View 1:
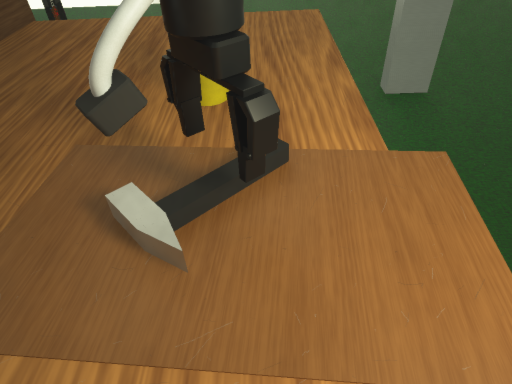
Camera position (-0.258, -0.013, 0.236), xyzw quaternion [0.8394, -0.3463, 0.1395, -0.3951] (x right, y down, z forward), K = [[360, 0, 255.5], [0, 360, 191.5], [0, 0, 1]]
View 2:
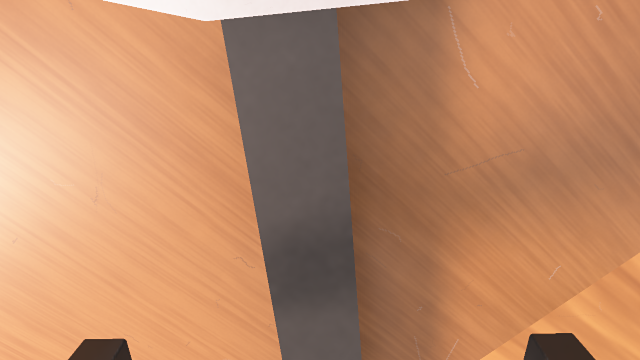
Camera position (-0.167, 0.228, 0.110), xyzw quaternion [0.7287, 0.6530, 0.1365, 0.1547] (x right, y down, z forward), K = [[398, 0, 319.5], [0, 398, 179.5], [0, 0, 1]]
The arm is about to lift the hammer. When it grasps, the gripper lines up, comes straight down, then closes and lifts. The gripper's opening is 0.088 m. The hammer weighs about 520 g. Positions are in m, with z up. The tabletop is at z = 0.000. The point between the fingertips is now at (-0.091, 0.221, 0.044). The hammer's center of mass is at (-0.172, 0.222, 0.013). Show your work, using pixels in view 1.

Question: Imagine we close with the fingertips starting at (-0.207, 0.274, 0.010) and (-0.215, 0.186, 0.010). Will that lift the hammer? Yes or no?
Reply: Open fingertips: (92, 212) and (130, 271)
Their height above the table: 0.010 m
Way in: clear.
Between the pads: nothing. They close 0.004 m to the side of it.
Answer: No
